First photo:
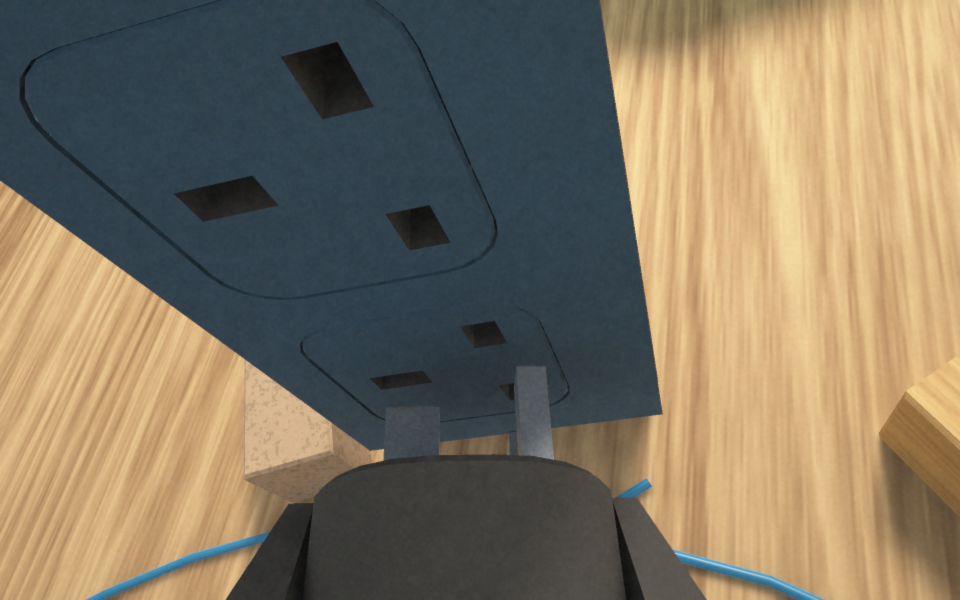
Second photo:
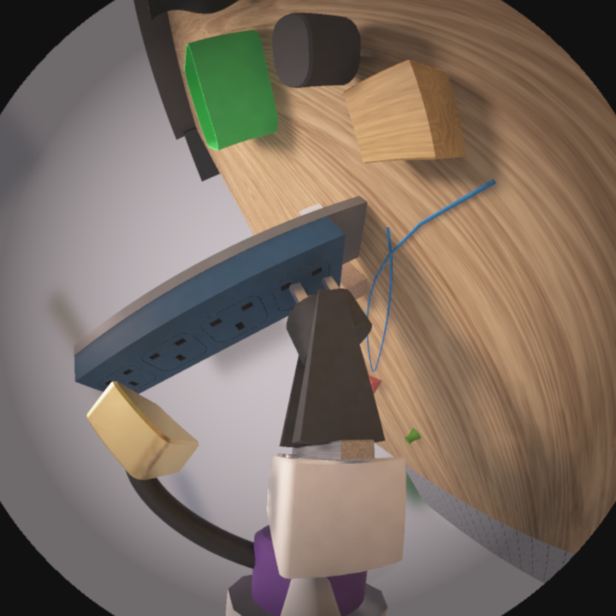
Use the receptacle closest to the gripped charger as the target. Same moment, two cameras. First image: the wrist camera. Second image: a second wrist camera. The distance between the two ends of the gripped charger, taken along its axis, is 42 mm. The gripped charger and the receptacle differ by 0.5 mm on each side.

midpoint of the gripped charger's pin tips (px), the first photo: (462, 409)
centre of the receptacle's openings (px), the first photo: (445, 373)
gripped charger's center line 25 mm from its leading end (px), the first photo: (464, 580)
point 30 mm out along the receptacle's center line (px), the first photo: (446, 574)
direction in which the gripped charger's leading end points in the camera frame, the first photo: [-0.03, -0.82, 0.57]
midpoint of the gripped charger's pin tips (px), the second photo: (307, 291)
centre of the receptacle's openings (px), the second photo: (303, 287)
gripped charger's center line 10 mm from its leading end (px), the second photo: (314, 303)
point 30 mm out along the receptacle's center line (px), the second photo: (326, 322)
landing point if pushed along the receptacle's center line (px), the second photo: (302, 285)
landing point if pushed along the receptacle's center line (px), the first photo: (461, 371)

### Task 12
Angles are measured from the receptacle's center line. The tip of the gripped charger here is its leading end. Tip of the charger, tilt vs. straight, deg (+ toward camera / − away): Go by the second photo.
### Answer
-1.9°

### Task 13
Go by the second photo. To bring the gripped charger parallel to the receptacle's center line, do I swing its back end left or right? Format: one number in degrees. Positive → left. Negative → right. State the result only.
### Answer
-3.8

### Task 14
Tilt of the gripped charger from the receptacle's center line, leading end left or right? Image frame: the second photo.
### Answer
right

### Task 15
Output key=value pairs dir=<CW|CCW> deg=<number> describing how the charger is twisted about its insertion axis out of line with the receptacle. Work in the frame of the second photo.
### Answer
dir=CW deg=16.8

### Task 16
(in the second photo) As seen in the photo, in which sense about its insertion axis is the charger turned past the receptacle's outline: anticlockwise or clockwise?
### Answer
clockwise

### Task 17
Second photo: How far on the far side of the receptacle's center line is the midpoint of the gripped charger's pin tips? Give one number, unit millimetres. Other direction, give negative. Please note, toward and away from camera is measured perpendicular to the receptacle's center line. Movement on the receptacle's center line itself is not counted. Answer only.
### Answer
-2.6

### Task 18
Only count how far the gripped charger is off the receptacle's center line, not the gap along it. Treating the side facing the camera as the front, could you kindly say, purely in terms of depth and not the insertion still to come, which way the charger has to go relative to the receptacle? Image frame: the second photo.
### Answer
Toward the back

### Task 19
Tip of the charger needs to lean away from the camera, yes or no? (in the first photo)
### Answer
No

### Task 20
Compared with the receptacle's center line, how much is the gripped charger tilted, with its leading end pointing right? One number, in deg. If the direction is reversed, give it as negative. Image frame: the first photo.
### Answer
0.4

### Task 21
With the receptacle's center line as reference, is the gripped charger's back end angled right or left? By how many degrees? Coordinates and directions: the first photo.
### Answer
left, 0.4 degrees
